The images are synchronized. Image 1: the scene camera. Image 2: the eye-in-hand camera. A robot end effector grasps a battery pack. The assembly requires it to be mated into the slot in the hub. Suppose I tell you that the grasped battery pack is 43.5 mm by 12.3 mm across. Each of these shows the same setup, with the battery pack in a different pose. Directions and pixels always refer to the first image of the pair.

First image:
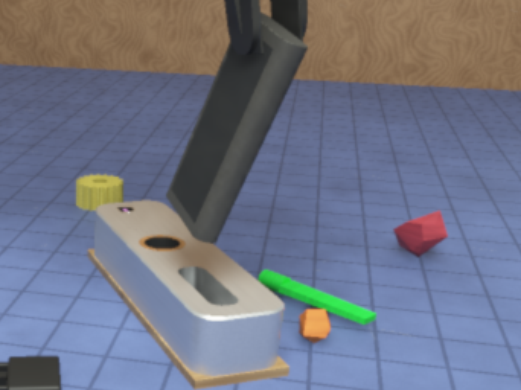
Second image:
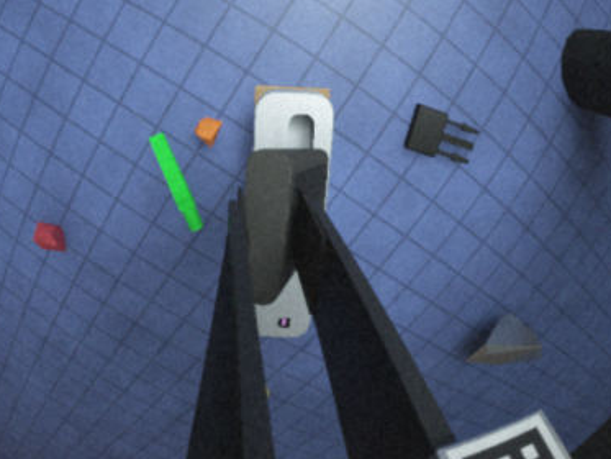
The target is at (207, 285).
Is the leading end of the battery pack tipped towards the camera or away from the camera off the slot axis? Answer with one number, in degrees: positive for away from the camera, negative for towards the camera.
4

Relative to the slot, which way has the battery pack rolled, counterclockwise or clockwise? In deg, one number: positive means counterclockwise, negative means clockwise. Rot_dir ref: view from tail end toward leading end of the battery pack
0

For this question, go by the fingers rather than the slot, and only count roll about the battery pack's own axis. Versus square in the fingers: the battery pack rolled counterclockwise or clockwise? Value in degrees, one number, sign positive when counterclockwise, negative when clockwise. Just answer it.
-4

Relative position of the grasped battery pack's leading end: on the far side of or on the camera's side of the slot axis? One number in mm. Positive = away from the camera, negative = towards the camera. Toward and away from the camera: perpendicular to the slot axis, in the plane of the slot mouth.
8.4

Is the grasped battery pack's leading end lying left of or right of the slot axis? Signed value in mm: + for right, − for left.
-9.8
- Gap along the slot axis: 28.6 mm

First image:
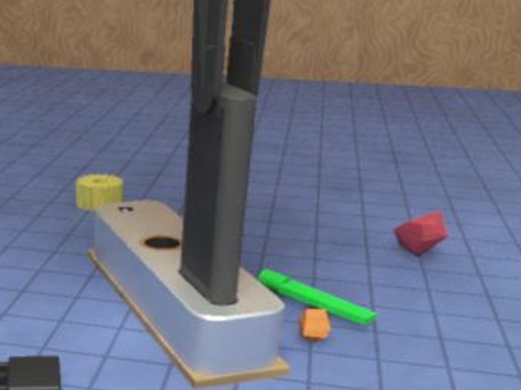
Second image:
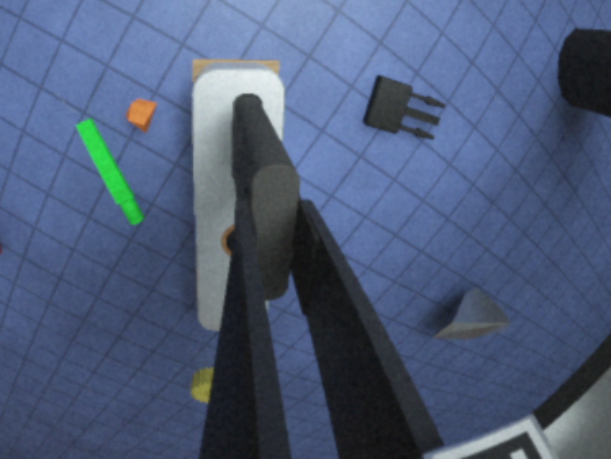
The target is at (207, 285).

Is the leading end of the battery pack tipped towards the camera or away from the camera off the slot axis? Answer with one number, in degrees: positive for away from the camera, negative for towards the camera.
0

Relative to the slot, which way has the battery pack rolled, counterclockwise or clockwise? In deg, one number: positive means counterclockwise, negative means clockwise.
0

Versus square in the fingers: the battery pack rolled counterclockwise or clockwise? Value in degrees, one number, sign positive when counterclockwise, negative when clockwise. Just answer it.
0

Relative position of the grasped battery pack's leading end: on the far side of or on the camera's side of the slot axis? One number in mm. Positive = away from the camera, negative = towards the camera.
0.0

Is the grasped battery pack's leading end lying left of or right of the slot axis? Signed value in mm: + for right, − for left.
0.0
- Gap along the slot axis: 0.1 mm

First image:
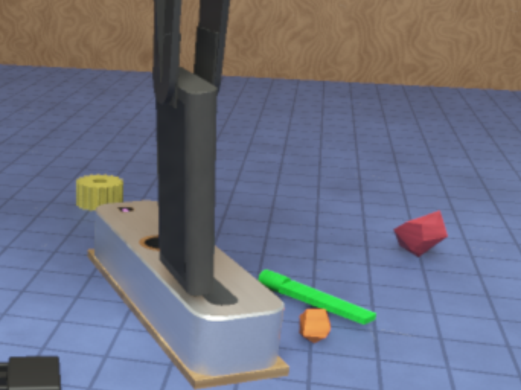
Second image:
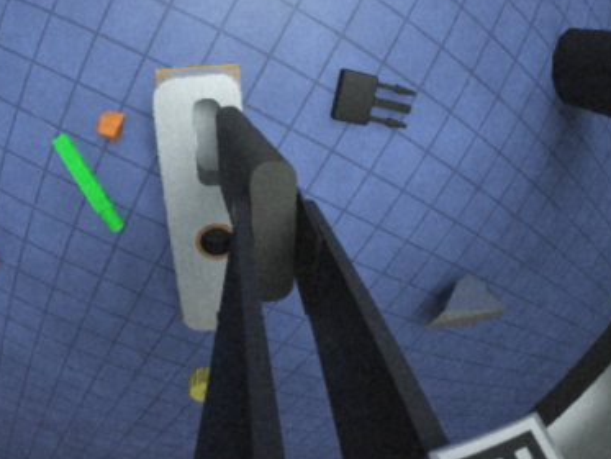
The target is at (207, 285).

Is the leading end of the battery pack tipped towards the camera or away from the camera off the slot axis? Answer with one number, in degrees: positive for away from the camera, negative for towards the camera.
5

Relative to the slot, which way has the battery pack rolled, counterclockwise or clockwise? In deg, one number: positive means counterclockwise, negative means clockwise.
-1

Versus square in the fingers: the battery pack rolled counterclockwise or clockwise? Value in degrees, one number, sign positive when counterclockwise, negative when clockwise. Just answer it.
4

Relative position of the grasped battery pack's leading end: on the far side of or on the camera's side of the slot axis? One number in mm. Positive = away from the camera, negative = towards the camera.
-2.0

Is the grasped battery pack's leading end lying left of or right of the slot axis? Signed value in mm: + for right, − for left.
-10.0
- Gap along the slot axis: 5.5 mm

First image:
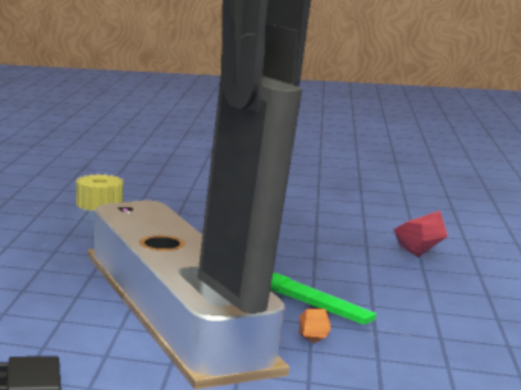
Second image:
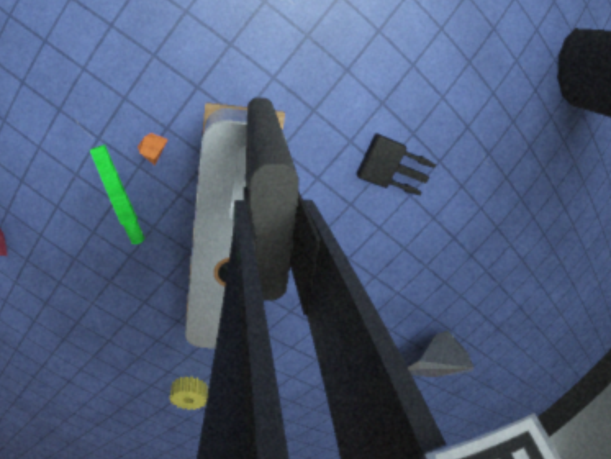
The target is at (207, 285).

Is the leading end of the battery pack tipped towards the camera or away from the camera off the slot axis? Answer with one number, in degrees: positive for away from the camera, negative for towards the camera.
-1

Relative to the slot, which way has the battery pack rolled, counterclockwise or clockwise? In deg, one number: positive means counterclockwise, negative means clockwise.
6

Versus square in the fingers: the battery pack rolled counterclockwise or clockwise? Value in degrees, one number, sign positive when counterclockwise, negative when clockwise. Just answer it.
0

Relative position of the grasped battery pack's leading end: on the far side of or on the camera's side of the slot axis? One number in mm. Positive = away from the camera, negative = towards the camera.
-25.3

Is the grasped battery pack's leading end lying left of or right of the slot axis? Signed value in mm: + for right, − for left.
10.7
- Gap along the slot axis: 8.1 mm
